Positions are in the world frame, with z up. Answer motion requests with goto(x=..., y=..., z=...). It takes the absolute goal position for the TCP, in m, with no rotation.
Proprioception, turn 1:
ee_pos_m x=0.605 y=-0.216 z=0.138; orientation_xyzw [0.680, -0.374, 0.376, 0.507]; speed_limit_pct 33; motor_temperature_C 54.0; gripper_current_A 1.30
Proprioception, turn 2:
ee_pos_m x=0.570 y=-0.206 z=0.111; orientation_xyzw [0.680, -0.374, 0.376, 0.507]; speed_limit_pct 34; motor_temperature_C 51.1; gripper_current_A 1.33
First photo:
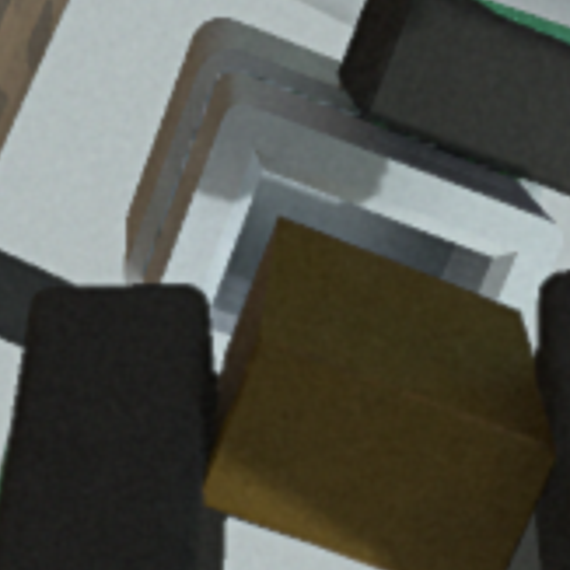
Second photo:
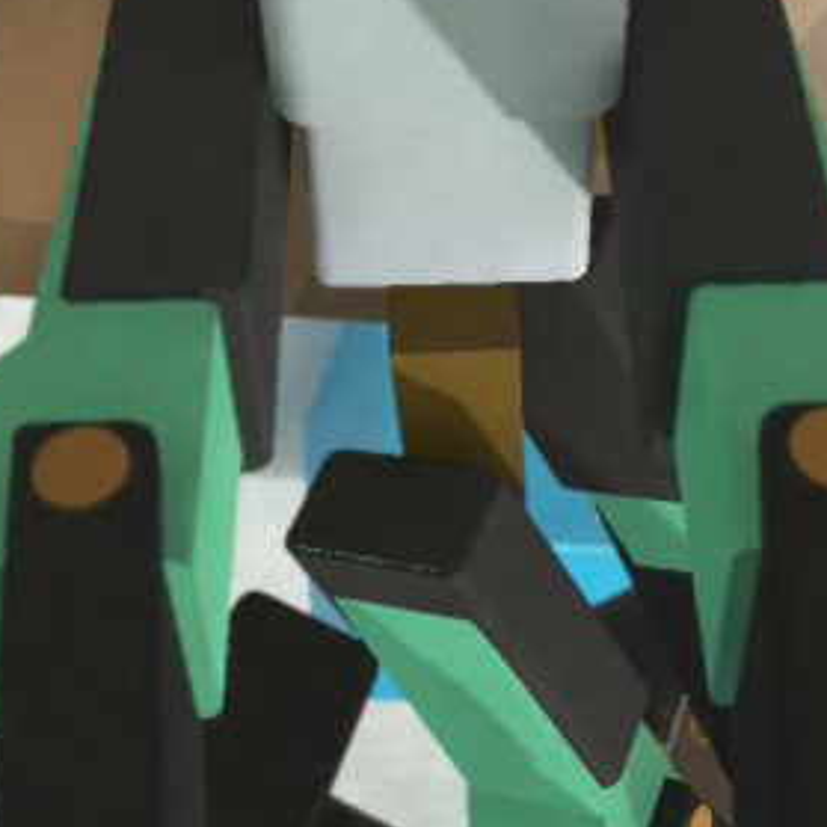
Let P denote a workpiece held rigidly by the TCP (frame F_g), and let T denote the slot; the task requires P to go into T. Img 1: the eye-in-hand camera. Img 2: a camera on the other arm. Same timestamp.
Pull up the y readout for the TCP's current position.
-0.206 m
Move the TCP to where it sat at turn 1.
goto(x=0.605, y=-0.216, z=0.138)
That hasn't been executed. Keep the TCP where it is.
goto(x=0.570, y=-0.206, z=0.111)
